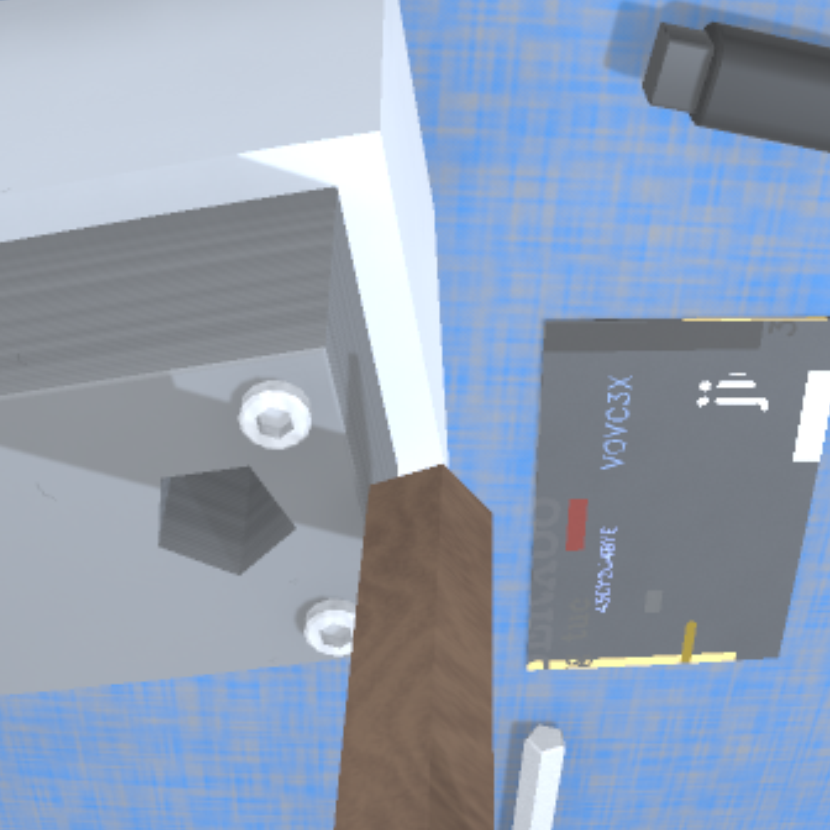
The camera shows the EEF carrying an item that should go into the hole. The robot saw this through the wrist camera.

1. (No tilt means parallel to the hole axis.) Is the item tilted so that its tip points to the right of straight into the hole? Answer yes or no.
yes
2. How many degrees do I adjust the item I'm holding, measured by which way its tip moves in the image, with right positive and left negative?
-4°
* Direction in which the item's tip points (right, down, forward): [-0.03, -0.53, 0.85]
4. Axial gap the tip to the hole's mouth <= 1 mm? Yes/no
Yes
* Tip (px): (426, 514)
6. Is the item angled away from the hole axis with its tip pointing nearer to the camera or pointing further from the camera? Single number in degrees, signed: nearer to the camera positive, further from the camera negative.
-1
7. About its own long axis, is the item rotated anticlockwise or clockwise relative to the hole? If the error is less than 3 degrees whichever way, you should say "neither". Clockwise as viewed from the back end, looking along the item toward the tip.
Anticlockwise
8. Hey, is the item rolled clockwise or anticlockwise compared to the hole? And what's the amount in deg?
13 degrees anticlockwise
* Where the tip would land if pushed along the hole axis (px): (426, 510)
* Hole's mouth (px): (220, 520)
